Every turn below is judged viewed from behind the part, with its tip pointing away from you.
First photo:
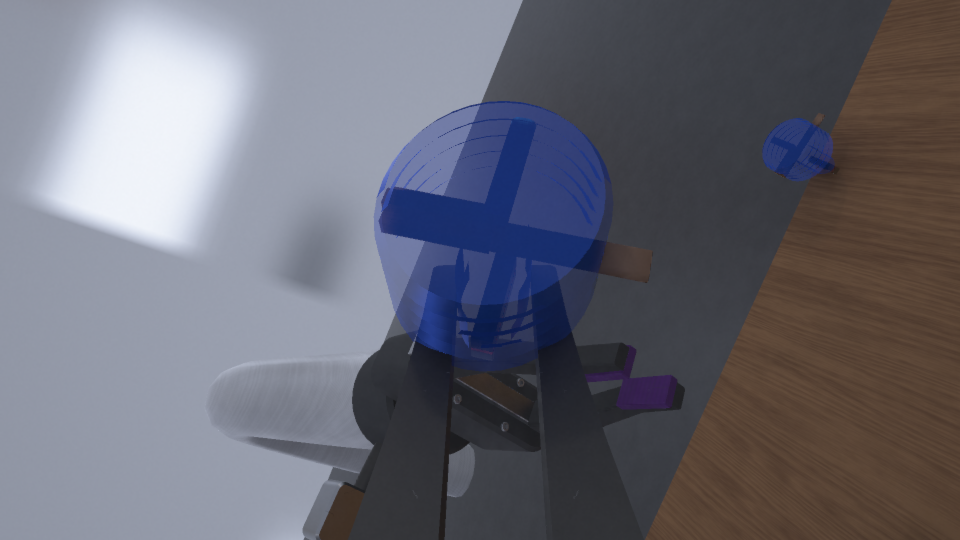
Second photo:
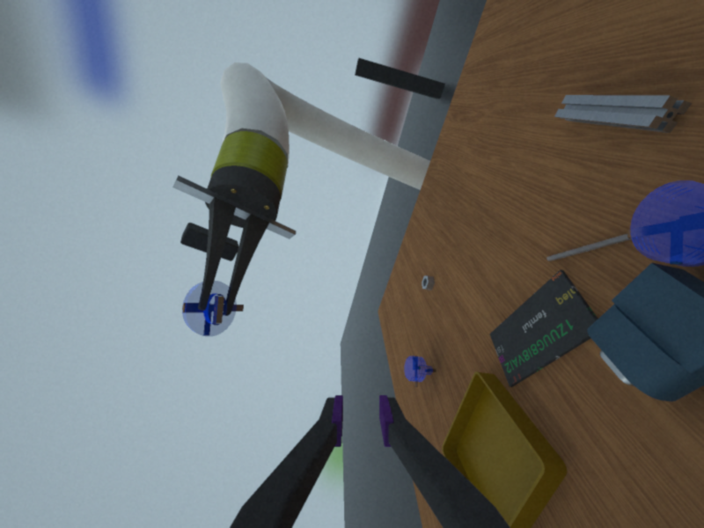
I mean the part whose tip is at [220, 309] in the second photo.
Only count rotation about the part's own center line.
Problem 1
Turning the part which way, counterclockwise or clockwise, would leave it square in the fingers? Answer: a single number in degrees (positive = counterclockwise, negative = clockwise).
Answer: 14
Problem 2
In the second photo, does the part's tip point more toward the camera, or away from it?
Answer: toward
